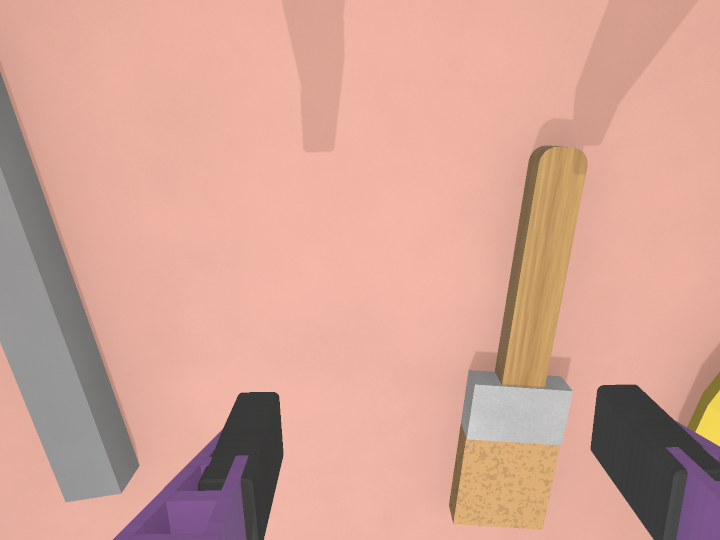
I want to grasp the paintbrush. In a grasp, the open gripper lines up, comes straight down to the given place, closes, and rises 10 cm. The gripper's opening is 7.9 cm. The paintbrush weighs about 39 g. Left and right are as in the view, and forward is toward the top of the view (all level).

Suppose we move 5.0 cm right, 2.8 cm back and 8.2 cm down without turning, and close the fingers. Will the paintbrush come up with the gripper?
Yes
